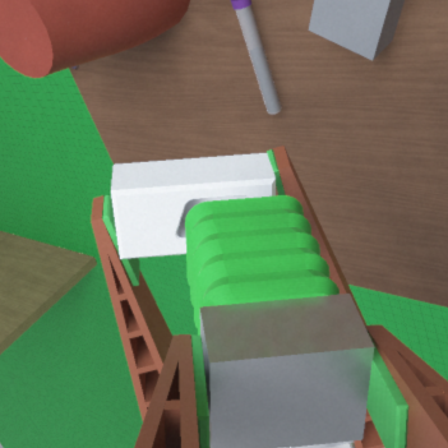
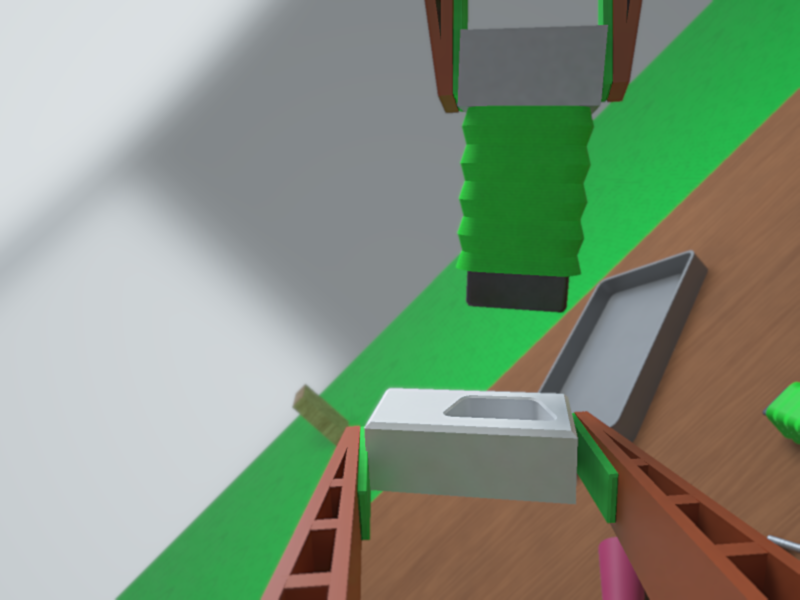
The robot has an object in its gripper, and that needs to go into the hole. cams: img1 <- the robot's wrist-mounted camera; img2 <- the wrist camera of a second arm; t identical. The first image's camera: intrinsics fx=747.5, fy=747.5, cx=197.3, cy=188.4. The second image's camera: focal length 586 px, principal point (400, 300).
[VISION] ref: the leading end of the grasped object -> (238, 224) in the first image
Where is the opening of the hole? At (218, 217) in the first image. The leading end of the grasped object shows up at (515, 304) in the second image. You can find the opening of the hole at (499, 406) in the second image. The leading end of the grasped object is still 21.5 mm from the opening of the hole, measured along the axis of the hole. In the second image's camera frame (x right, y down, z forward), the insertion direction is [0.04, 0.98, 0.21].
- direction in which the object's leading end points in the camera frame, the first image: [-0.11, -0.50, 0.86]
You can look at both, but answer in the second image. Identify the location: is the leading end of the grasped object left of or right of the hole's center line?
right
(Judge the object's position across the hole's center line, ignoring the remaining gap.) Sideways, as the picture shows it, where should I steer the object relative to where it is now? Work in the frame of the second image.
Further left
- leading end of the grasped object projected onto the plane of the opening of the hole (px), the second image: (515, 389)
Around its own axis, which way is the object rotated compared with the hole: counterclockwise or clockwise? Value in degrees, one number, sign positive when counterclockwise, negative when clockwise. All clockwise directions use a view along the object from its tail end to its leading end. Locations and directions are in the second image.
-2
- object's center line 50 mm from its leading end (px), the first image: (279, 367)
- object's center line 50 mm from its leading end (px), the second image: (530, 83)
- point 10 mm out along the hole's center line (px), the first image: (221, 237)
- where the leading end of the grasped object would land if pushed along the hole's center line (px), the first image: (230, 181)
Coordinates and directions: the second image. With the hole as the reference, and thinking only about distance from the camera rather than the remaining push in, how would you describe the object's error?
Further from the camera than the target
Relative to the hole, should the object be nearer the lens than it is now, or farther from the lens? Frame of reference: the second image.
Nearer
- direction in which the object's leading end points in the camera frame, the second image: [-0.02, 0.98, 0.22]
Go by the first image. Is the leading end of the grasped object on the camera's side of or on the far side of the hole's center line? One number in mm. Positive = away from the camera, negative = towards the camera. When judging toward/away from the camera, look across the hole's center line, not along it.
-11
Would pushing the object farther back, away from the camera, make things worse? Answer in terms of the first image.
No
